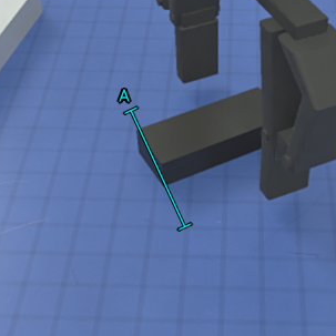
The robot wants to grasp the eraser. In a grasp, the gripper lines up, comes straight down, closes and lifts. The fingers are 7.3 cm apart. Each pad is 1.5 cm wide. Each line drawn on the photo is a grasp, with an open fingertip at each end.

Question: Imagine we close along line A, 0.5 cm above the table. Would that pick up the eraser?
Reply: Yes.
